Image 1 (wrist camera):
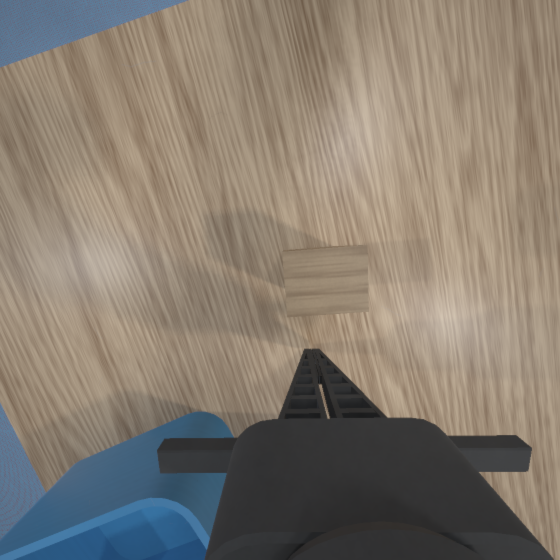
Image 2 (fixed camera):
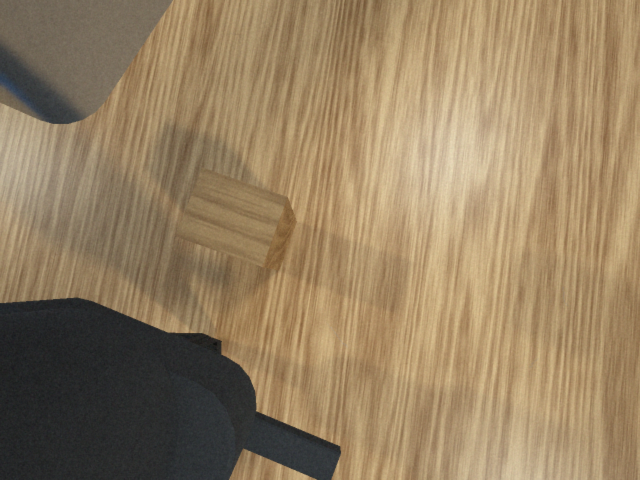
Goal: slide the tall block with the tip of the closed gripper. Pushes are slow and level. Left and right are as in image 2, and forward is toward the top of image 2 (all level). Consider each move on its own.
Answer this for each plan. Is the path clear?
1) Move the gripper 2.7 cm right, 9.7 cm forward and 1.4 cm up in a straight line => No.
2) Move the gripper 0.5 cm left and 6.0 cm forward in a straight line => No.
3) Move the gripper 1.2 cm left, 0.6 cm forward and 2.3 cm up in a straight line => Yes.
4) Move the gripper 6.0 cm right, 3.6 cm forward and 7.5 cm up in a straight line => Yes.
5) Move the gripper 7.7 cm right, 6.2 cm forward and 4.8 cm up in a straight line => No.
